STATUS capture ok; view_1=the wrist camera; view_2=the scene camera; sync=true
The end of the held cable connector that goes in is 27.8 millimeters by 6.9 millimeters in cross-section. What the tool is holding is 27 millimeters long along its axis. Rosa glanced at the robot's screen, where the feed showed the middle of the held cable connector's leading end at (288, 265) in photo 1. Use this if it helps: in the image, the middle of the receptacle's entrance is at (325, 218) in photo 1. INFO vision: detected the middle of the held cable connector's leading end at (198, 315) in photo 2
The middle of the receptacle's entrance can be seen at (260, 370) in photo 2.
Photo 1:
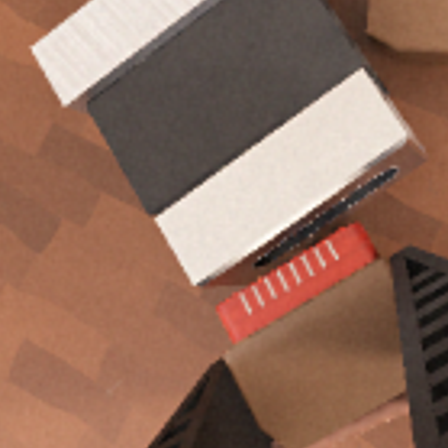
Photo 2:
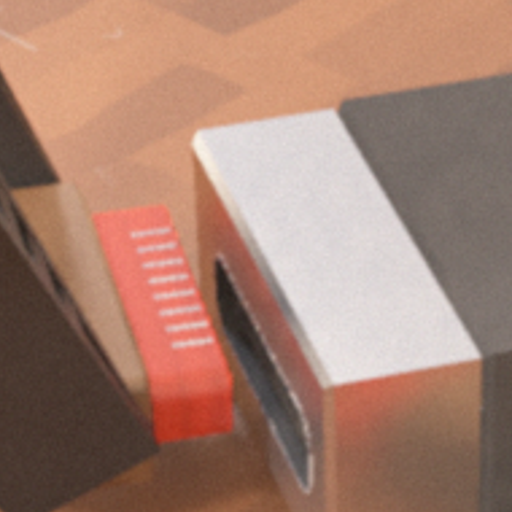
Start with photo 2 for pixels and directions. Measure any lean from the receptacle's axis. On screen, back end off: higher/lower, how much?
Higher, 2°
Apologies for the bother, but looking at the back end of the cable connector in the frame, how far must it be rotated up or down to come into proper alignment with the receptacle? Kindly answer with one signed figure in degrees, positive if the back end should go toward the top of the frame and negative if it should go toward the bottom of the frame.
-2°
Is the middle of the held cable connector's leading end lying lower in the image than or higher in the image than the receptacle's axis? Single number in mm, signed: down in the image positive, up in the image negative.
-5.6
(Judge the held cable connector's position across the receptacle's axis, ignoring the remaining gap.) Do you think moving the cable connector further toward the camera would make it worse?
No
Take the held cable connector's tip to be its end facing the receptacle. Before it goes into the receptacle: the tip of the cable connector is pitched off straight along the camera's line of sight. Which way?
Toward the lens
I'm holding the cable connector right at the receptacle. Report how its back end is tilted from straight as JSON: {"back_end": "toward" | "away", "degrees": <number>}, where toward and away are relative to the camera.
{"back_end": "away", "degrees": 2}
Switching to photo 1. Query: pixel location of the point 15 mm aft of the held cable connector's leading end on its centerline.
(332, 346)
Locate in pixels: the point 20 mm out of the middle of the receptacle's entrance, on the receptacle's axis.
(390, 322)
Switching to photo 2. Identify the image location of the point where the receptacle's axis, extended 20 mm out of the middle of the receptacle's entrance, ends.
(34, 411)
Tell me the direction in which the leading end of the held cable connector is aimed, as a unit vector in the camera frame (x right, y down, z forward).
[0.95, -0.18, 0.24]
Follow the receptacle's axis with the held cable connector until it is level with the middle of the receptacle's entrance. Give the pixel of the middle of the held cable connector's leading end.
(230, 310)
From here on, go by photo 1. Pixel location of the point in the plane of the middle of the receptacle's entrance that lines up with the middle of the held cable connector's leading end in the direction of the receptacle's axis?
(279, 250)
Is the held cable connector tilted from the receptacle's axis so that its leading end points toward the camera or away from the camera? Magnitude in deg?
1° toward
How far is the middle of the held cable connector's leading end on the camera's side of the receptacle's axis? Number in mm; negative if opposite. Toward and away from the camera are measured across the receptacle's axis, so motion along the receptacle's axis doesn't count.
-2.0
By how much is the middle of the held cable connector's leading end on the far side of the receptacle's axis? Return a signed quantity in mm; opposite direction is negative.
+2.0
